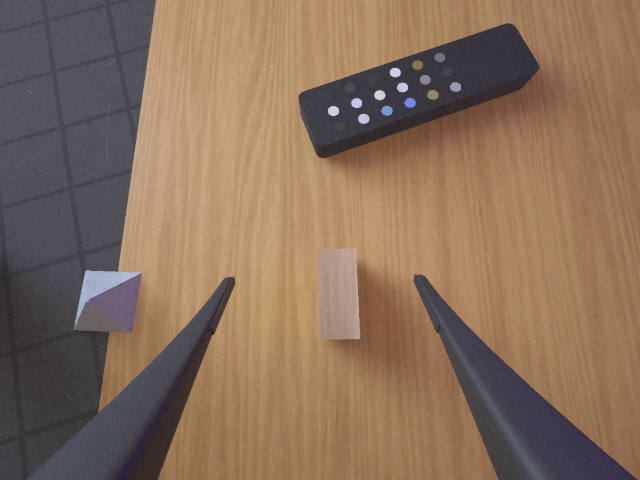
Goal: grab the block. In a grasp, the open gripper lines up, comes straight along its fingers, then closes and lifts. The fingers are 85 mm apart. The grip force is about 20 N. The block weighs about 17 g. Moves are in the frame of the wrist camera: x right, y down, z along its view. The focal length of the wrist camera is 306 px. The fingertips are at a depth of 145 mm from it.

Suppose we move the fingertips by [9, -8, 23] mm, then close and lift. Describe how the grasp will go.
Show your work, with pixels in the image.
Open fingertips: [262, 259] and [416, 257]
Their height above the table: 24 mm
Way in: clear.
The fingers overlap it by 8 mm from their tips.
Width at the pads: 20 mm
Once gripped, the pads press on it head-on.
Weight: about 17 g
Center of mass: [336, 293]
The pads can hold that.
Answer: It's held firmly, and lifts cleanly.

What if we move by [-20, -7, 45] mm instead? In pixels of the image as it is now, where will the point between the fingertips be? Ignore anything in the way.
[290, 258]

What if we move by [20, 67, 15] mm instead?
[361, 403]
